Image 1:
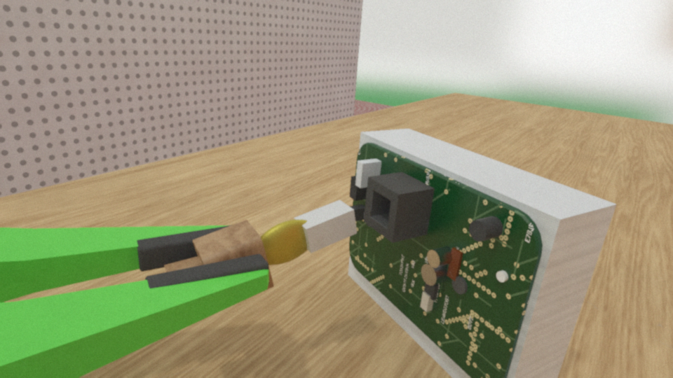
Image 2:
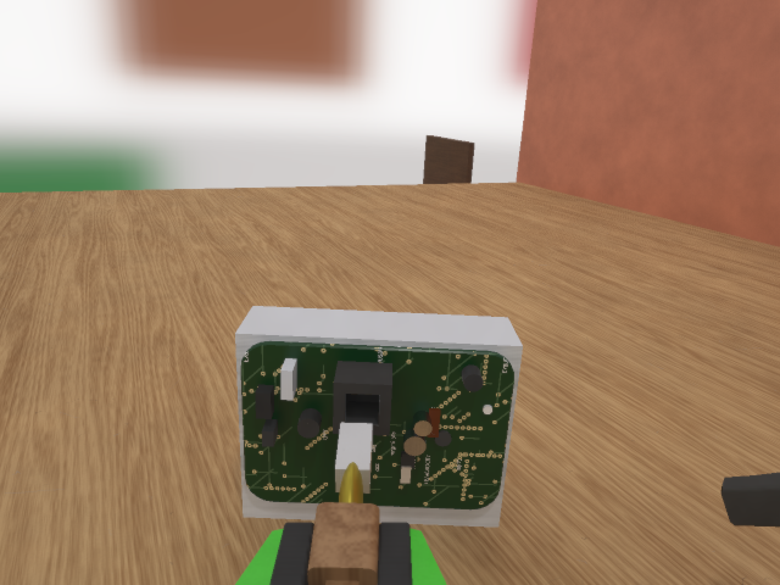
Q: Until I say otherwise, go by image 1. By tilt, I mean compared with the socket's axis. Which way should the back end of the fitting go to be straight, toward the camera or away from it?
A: Toward the camera, by 6°.

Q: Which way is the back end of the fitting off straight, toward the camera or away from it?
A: Away from the camera, by 6°.

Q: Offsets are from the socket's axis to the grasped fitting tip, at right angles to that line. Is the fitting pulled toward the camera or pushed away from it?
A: pushed

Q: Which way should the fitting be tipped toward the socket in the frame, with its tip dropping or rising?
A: dropping

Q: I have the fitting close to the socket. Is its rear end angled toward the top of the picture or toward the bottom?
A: Bottom
